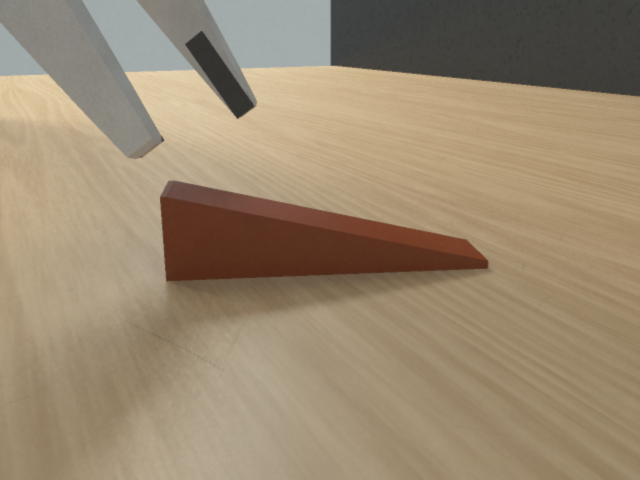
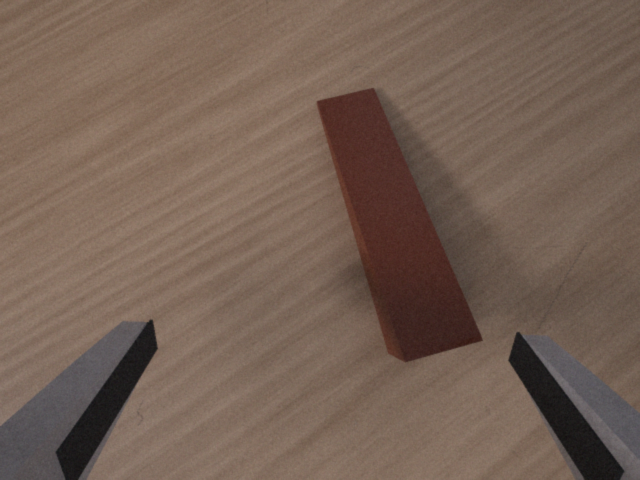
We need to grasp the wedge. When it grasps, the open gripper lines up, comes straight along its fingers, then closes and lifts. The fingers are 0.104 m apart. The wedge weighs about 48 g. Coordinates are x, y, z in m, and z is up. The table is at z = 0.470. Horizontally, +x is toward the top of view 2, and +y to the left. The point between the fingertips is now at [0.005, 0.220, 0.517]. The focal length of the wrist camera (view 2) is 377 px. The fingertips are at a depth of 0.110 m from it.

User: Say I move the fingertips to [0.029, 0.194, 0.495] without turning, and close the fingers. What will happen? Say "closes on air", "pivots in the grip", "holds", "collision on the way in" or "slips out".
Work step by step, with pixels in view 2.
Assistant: Open fingertips: [261, 264] and [549, 274]
Their height above the table: 0.025 m
Way in: clear.
The fingers overlap it by 0.005 m from their tips.
Width at the pads: 0.028 m
Once gripped, the pads press on it about 20° from head-on.
Weight: about 48 g
Center of mass: [395, 243]
The pads can hold that.
Answer: holds

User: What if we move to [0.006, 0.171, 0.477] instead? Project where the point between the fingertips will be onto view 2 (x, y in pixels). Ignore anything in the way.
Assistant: [454, 331]

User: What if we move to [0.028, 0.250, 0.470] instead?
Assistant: [258, 278]

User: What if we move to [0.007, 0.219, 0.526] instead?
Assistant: [341, 337]

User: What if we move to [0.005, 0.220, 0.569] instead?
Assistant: [350, 362]

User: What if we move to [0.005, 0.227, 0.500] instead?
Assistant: [313, 336]

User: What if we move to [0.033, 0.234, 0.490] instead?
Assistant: [295, 258]

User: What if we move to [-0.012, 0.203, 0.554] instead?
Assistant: [435, 450]
